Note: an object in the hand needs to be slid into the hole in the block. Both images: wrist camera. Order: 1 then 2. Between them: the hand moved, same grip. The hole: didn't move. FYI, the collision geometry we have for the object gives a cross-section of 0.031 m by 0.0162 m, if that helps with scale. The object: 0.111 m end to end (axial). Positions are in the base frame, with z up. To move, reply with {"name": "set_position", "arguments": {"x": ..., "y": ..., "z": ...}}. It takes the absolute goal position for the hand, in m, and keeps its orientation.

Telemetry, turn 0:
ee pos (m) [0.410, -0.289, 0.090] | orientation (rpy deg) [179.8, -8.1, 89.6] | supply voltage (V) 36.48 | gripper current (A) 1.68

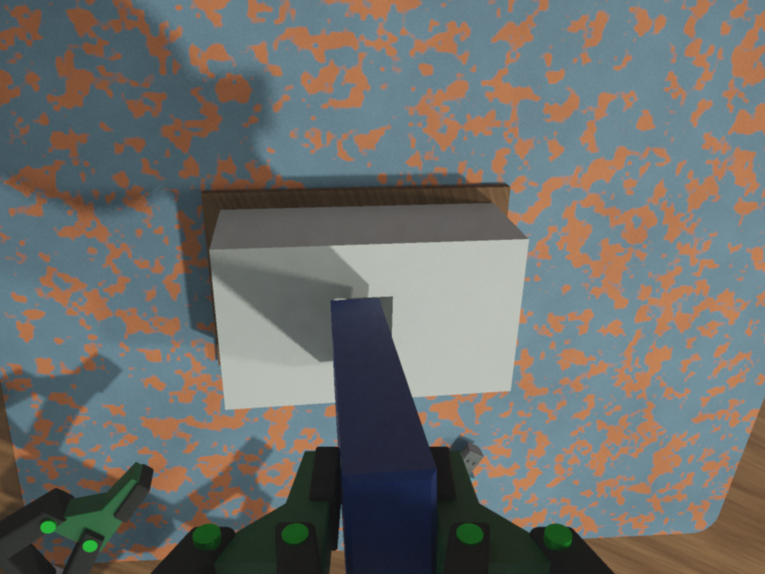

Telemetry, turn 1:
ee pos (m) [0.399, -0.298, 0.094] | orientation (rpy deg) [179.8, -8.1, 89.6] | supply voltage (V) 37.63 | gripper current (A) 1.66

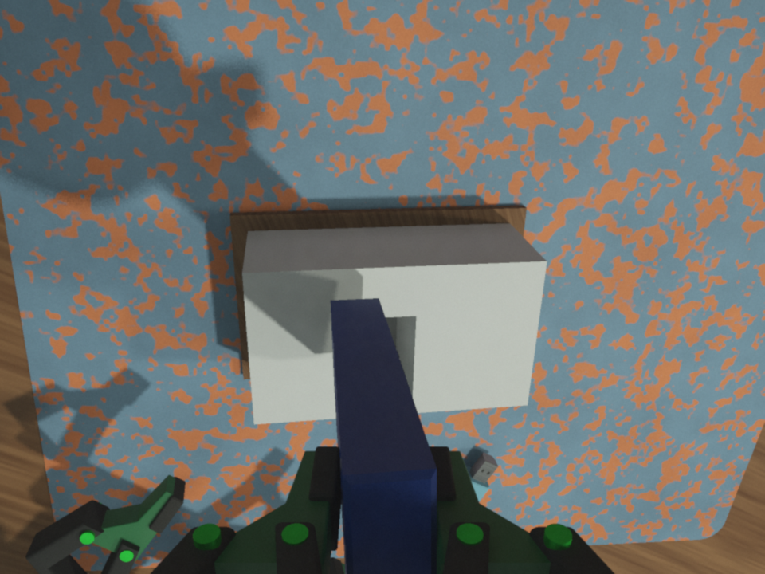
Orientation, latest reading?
[179.8, -8.1, 89.6]
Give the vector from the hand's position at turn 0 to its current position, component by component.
[-0.011, -0.009, 0.004]
